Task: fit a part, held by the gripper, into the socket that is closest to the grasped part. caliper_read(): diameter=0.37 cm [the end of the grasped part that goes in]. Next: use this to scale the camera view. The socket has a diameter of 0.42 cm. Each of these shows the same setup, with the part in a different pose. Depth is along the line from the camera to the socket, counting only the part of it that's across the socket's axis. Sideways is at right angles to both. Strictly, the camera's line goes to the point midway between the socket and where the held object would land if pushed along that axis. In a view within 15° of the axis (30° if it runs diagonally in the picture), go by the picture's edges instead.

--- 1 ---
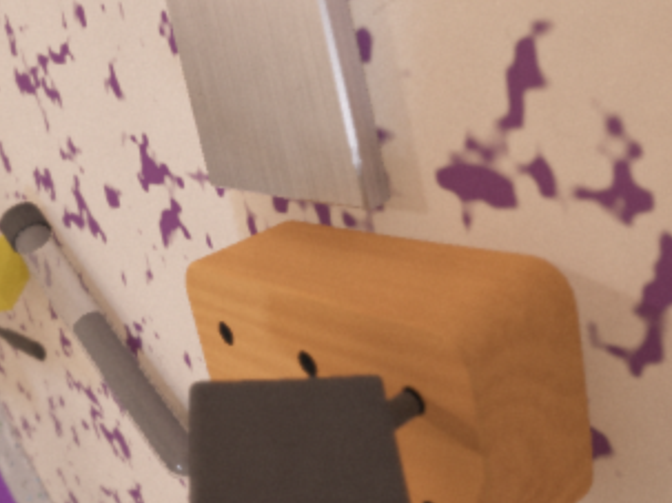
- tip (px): [408, 404]
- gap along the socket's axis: 0.8 mm

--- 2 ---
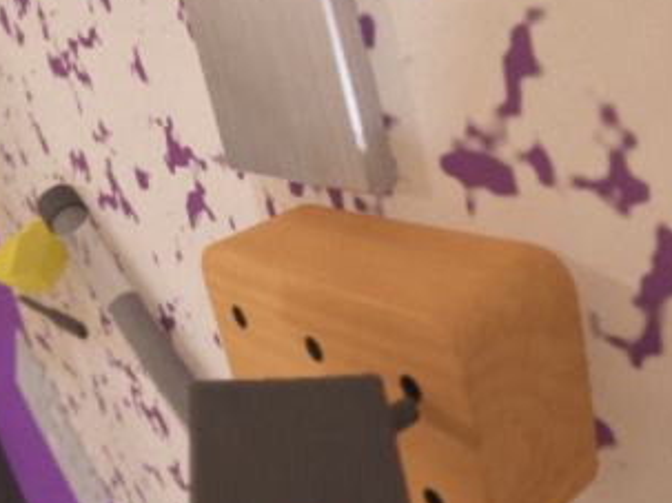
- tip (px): [409, 409]
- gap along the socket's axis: 1.4 mm
